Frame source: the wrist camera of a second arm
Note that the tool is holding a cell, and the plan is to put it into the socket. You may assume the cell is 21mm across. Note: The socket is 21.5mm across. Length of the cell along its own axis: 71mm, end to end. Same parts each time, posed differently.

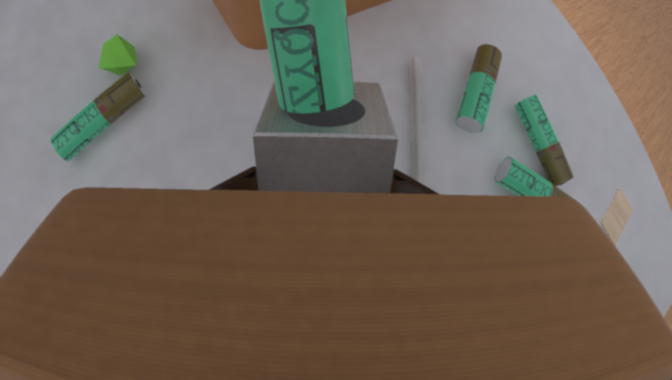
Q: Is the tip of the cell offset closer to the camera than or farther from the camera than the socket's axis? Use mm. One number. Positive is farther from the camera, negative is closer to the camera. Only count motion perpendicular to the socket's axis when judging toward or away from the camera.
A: 2.9
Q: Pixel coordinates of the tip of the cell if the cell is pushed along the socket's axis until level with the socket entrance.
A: (316, 104)

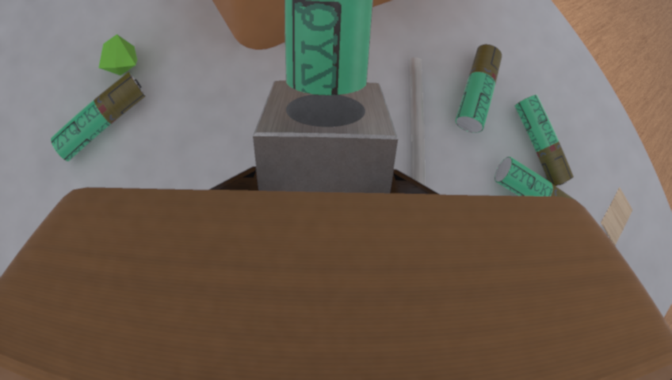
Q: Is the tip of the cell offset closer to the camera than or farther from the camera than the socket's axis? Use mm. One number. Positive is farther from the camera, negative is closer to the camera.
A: 0.0
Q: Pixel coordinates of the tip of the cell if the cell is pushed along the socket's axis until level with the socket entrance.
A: (325, 108)
